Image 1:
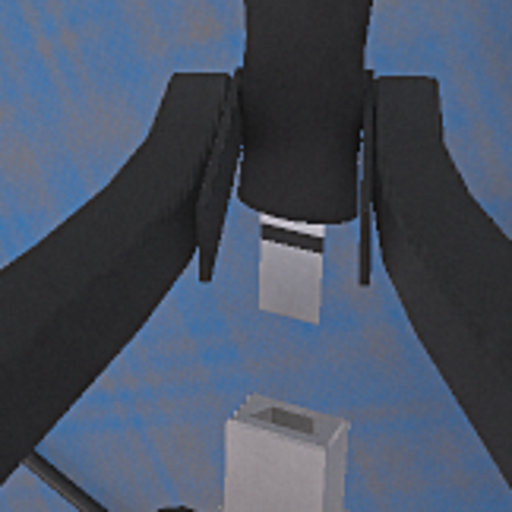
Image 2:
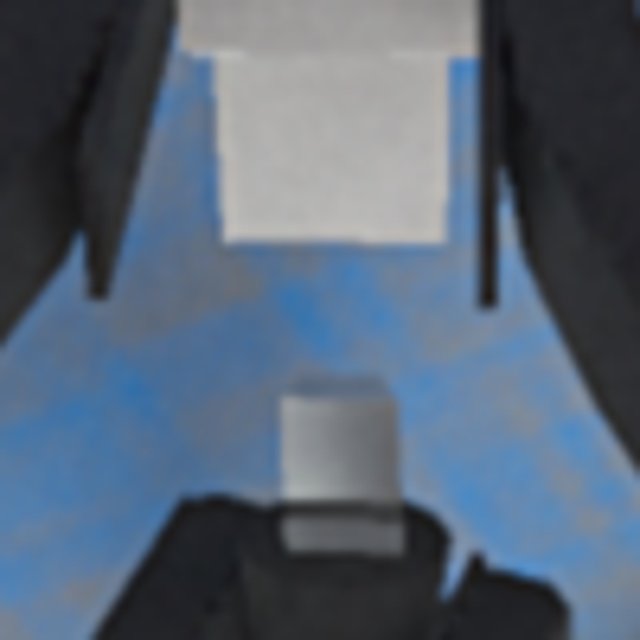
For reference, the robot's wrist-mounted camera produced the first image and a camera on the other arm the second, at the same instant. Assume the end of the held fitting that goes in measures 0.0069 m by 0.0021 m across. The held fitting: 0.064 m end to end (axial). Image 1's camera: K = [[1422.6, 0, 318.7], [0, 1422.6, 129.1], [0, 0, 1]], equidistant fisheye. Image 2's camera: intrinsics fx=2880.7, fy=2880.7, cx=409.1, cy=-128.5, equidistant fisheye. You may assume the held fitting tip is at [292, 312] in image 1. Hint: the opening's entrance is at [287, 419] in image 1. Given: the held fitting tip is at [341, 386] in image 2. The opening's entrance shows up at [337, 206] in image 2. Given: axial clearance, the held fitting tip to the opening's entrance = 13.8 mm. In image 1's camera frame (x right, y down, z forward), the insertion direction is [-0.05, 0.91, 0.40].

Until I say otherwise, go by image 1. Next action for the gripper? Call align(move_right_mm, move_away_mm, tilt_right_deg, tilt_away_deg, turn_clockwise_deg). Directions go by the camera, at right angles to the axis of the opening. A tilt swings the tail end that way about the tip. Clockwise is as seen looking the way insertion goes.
align(0.0, 0.0, 0, 0, 0)
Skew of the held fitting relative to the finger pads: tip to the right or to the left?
Left
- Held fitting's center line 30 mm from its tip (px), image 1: [304, 43]
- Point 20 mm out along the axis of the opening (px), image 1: [294, 261]
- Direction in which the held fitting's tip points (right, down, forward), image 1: [-0.05, 0.91, 0.40]
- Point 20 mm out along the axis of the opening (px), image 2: [343, 462]
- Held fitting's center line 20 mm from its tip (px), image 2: [346, 614]
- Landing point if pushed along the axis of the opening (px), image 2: [337, 206]
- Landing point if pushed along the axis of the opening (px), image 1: [287, 419]
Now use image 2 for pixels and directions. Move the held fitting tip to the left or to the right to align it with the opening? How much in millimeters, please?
0 mm
